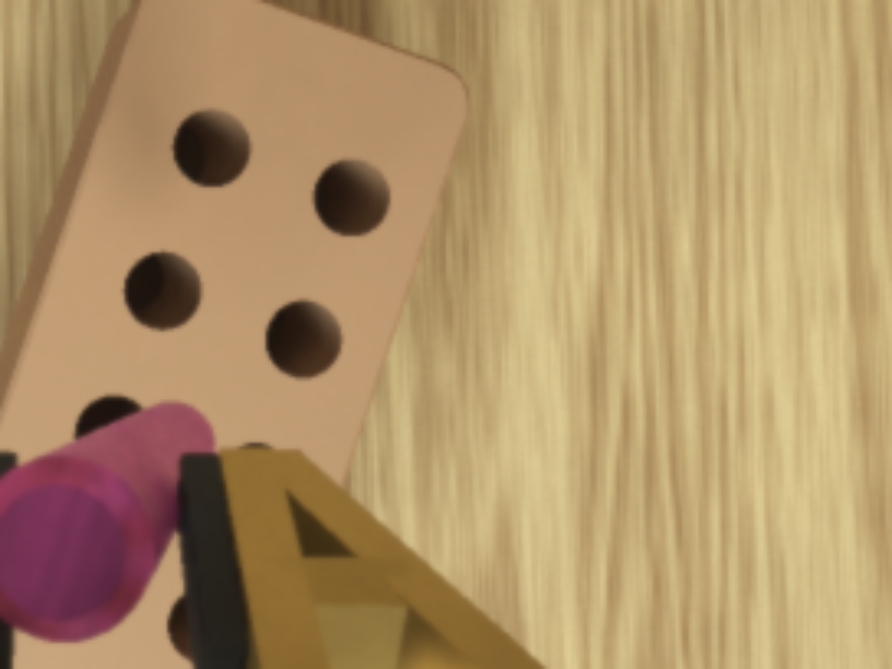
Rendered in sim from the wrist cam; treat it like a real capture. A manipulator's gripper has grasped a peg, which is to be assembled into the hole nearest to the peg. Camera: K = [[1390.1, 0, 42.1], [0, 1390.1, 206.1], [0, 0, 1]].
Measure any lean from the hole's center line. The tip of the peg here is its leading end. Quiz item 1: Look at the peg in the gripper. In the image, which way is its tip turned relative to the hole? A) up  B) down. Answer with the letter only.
B

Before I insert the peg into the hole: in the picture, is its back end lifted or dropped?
Lifted

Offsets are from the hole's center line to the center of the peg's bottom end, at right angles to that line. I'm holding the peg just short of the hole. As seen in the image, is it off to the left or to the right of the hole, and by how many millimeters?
To the right, 3.4 mm

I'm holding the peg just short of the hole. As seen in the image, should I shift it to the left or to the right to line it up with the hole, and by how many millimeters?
To the left, 3.4 mm

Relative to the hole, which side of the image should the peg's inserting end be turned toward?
Left

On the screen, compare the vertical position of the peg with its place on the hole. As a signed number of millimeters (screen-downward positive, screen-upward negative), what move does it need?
+2.6 mm
